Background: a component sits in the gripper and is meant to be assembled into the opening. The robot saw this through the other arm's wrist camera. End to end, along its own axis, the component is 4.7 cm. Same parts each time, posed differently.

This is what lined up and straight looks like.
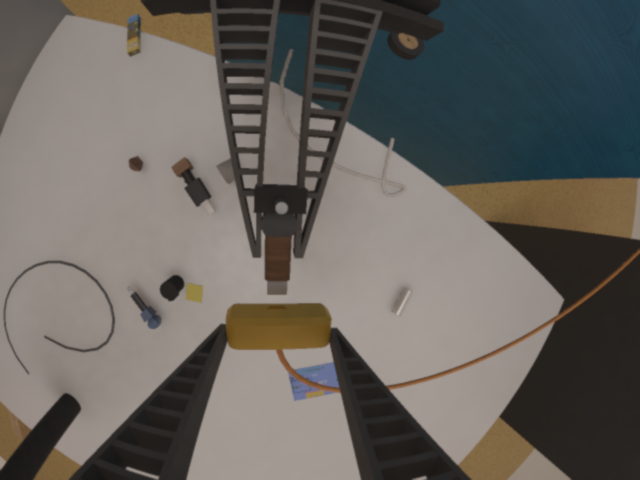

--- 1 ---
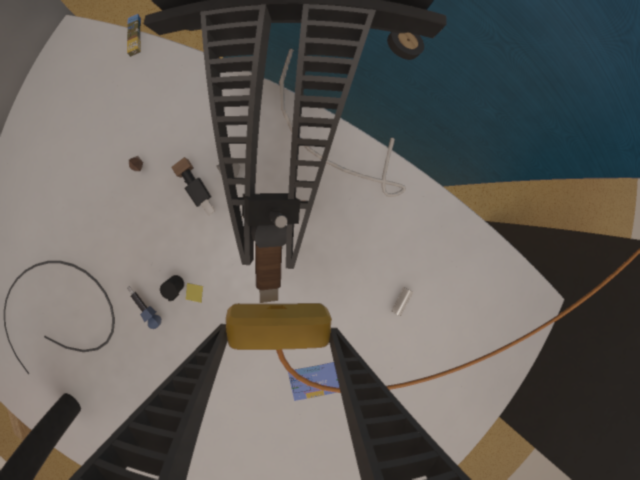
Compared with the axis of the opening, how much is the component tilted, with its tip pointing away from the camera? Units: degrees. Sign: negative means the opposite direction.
2
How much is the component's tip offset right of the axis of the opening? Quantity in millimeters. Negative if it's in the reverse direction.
-3.9
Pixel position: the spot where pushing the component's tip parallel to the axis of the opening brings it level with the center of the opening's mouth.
[268, 306]

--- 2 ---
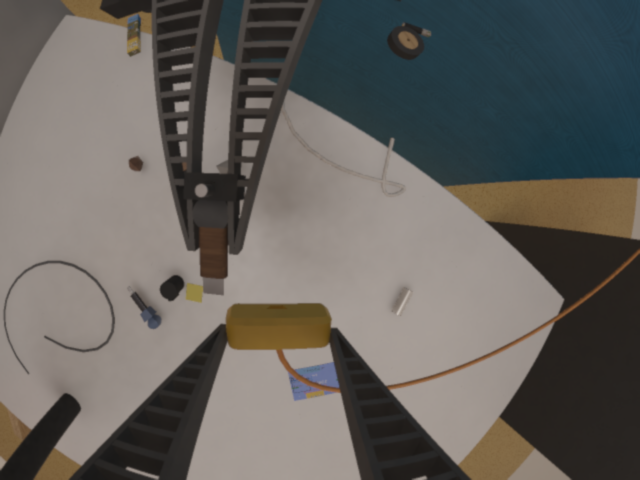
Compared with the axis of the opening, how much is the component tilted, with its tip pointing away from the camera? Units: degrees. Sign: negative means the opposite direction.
-5
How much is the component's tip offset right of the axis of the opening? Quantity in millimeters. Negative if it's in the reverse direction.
-26.9
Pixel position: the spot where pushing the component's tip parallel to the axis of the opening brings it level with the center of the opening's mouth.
[217, 318]

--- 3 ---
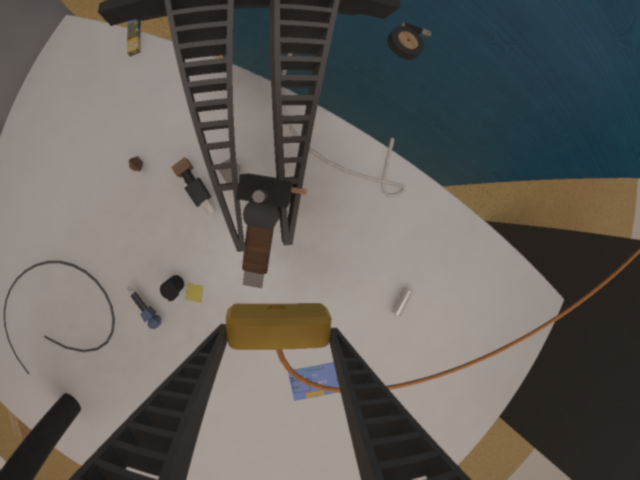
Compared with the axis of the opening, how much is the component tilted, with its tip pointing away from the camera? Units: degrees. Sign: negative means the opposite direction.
0
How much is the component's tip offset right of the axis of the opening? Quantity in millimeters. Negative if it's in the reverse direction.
-10.7
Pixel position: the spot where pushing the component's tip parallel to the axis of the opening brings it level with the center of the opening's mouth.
[253, 306]

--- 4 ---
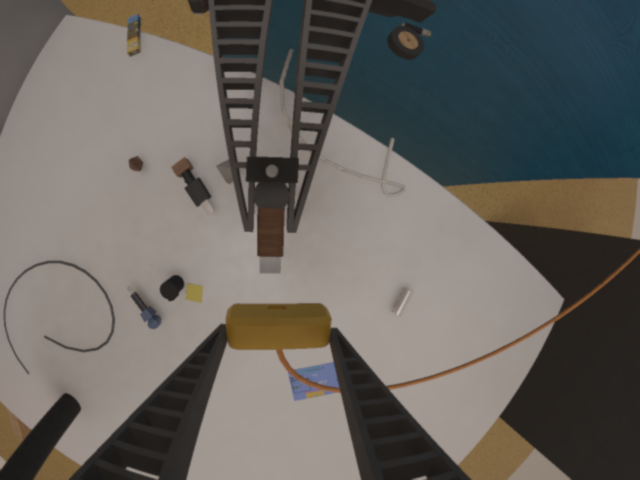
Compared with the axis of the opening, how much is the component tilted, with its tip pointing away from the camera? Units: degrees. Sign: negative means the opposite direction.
-6
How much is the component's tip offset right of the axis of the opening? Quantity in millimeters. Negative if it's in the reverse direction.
-3.1
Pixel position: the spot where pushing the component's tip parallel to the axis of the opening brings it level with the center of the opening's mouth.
[270, 308]

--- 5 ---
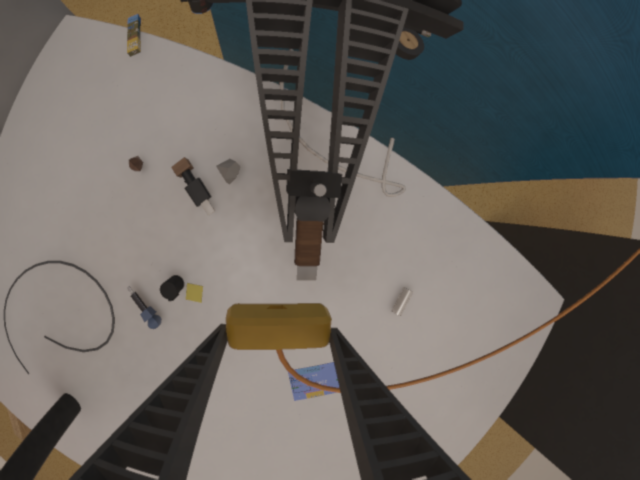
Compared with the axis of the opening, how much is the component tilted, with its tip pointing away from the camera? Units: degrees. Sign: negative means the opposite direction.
0
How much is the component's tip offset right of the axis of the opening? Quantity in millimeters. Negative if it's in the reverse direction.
12.7
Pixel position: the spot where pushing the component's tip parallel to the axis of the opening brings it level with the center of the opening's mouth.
[304, 305]
